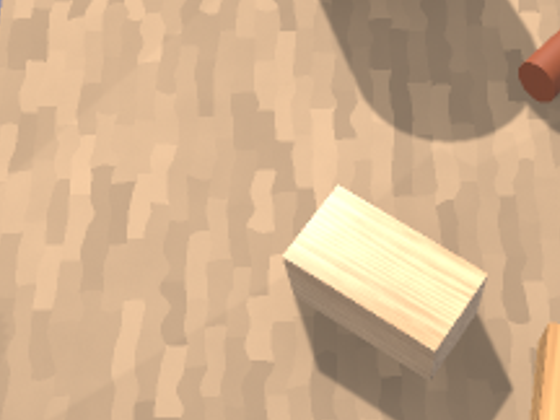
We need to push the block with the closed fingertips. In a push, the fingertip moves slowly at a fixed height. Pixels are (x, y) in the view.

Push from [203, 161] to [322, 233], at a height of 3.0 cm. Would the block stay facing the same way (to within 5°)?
Yes
